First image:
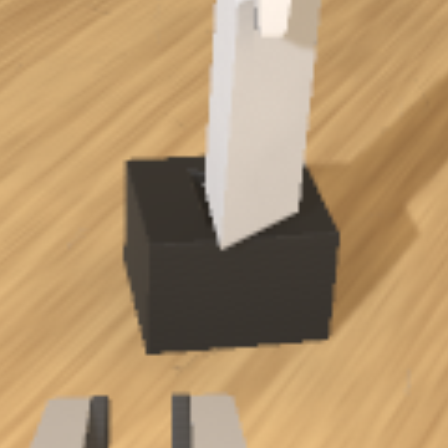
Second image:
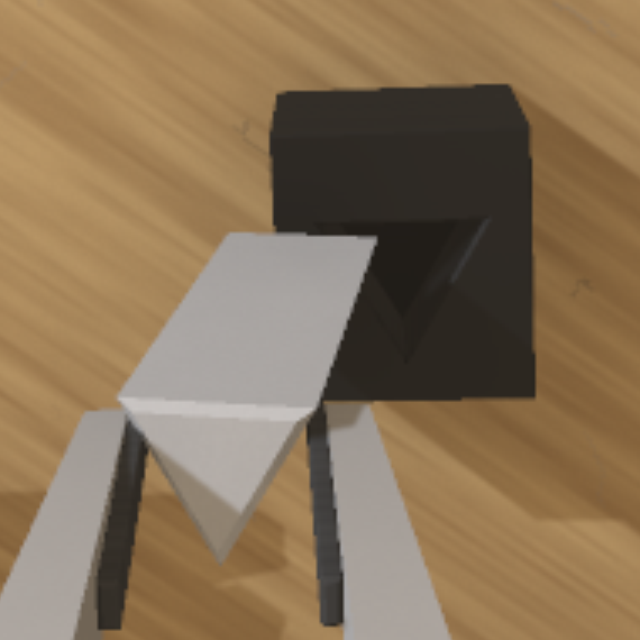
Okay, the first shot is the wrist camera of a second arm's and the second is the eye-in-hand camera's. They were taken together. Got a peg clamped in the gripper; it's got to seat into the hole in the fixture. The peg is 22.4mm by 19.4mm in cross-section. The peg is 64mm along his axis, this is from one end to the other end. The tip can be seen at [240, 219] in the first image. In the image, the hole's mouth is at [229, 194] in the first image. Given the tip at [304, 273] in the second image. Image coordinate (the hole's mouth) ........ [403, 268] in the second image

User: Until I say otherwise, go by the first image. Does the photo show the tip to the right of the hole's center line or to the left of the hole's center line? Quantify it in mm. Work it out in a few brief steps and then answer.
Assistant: Tip at [240, 219], hole at [229, 194]
Gap along the axis ≈ 2.5 mm
Pushed straight in, it lands at [240, 228]
Its miss has a component of 13.1 px to the right
Scale that way ≈ 4.41 px/mm
Offset = 13.1 / 4.41 = 3.0 mm
=> 3.0 mm right
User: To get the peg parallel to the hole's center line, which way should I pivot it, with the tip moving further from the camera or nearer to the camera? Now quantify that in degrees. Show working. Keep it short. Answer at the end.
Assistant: If it were straight, the peg would be seen about 59° from end-on
It's seen about 51° from end-on
Its tail end leans 59 - 51 = 8° nearer to the camera, so its tip points further from the camera
=> 8 degrees nearer
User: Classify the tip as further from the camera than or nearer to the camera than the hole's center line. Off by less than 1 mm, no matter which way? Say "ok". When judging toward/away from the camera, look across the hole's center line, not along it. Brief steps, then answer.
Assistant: The first image: tip at [240, 219], hole at [229, 194]
The second image: tip at [304, 273], hole at [403, 268]
Let g be the gap along the axis, d the offset away from the first image's camera, and s the offset to the right in the first image
s ≈ 3.0 mm
In the first image it looks -5.3 mm out along the axis: 0.86 g + 0.51 d = -5.3
In the second image it looks -14.9 mm across the axis (right is positive): 0.95 d - 0.31 s = -14.9
Solving: g = 2.6 mm, d = -14.7 mm
=> nearer
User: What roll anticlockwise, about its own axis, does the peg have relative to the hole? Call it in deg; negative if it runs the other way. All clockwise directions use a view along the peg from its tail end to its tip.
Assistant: -1
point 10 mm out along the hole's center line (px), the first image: [231, 156]
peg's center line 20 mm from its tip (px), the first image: [246, 146]
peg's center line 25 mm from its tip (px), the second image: [275, 334]
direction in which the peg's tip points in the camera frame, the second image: [0.20, -0.17, 0.97]
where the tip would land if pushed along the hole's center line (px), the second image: [304, 268]
